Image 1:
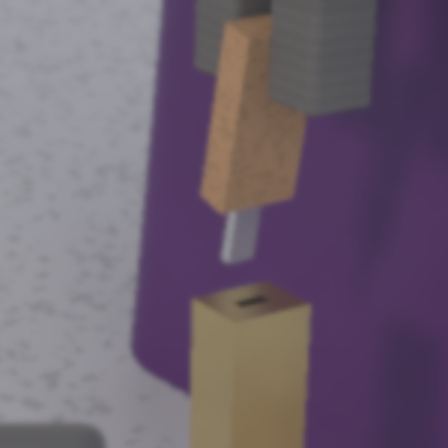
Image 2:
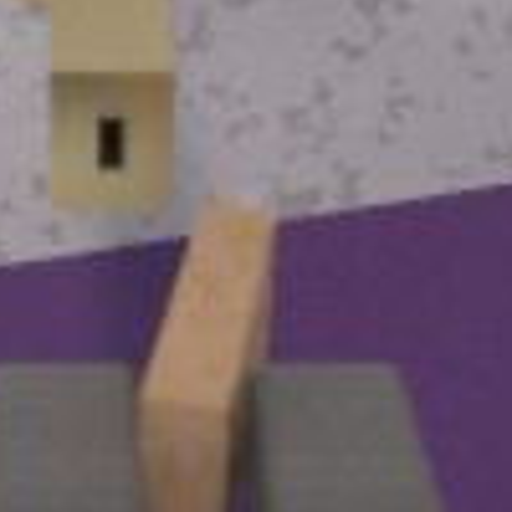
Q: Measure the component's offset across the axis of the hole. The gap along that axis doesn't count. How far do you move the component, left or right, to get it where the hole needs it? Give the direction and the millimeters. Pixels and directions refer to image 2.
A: 9 mm left

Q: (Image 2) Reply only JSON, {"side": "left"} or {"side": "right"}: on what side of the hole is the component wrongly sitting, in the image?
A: {"side": "right"}

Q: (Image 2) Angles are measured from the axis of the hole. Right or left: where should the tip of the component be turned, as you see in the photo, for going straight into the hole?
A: left

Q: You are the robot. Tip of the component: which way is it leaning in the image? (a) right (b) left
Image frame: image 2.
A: a

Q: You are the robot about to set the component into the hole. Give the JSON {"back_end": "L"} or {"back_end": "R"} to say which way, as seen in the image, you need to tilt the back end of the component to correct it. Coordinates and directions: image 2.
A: {"back_end": "R"}

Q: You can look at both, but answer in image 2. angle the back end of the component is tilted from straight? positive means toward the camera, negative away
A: +4.2°

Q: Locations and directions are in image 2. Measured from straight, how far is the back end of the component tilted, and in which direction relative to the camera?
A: 4.2°, toward the camera

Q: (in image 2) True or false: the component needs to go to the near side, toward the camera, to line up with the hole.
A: True
